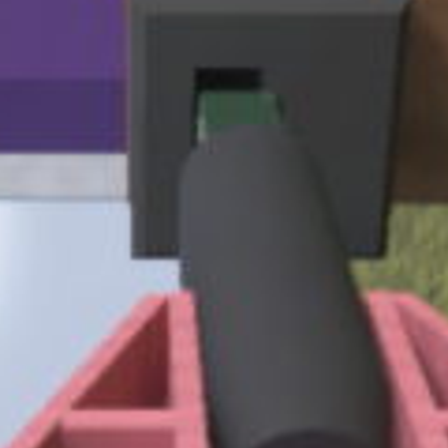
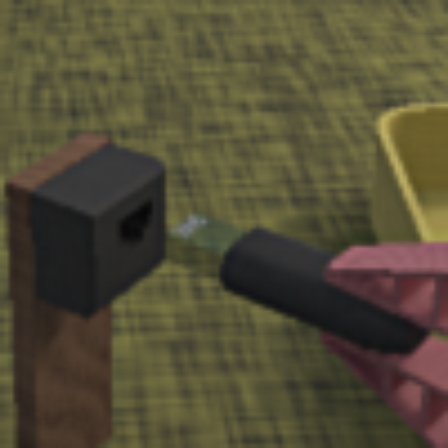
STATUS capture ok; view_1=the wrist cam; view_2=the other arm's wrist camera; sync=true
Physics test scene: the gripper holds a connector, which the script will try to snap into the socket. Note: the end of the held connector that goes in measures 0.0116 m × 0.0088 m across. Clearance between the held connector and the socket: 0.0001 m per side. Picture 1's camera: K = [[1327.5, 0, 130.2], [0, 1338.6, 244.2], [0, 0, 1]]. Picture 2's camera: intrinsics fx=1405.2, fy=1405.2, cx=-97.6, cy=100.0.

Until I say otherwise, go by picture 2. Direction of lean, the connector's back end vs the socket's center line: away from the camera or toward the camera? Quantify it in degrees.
0 deg
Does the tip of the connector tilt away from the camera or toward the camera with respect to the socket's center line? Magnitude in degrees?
0 deg
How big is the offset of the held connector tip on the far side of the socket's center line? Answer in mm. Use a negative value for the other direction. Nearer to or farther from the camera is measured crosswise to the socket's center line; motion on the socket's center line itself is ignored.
1.4
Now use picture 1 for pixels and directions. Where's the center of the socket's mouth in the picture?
(226, 124)
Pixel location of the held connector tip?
(234, 150)
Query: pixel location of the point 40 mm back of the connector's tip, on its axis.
(279, 385)
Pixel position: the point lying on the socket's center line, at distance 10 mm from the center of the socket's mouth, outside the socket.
(233, 163)
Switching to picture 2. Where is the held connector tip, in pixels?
(180, 235)
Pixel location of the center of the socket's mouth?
(135, 222)
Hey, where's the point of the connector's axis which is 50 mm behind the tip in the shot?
(397, 318)
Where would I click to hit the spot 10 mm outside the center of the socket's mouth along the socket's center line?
(173, 237)
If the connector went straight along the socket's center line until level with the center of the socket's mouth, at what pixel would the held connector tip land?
(140, 219)
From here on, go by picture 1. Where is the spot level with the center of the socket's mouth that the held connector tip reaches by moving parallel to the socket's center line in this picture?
(227, 108)
